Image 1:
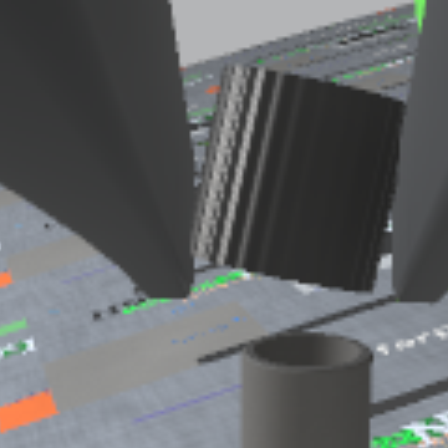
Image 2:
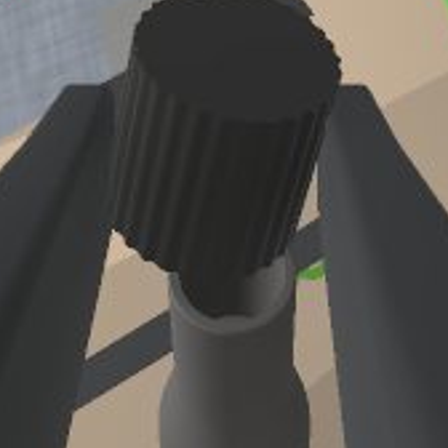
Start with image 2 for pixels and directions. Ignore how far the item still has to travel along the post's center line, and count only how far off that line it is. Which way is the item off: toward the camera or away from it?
Away from the camera, 3 mm.

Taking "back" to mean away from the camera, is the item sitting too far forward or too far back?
too far back

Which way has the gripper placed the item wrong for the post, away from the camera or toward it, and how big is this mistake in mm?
Away from the camera, 3 mm.

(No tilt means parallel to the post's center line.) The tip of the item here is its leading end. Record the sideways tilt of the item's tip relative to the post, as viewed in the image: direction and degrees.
Left, 12°

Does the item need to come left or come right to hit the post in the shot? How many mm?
Right, 3 mm

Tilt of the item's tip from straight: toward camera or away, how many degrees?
Toward, 10°

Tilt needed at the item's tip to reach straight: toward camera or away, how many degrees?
Away, 10°

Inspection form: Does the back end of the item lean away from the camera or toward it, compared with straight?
The back end leans 10° away from the camera.
